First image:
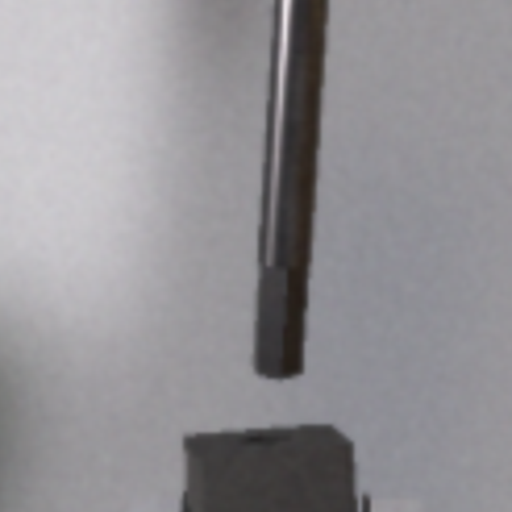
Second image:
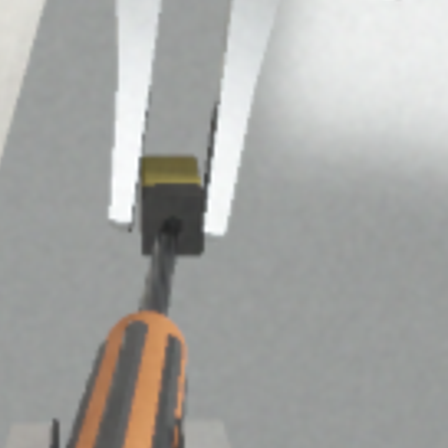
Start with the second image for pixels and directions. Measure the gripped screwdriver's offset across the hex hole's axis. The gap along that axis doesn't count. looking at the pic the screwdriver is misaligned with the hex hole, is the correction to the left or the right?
to the right

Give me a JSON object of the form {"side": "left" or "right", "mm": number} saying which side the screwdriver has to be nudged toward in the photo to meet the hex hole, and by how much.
{"side": "right", "mm": 1.1}

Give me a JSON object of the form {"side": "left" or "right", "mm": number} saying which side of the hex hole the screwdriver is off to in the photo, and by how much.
{"side": "left", "mm": 1.1}

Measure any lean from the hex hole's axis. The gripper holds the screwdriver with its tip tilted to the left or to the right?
The tip is tilted to the right.

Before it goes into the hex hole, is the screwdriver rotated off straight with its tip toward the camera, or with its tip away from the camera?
It's rotated with its tip away from the camera.
